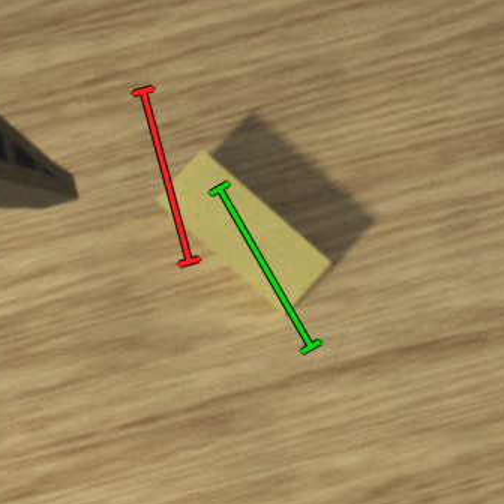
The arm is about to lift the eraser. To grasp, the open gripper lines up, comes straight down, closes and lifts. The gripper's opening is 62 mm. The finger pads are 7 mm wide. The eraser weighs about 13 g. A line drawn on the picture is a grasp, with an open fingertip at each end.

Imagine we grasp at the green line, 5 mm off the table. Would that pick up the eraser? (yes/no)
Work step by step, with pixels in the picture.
Open fingertips: (219, 188) and (310, 346)
Way in: a finger hits the eraser at (224, 178).
Answer: no
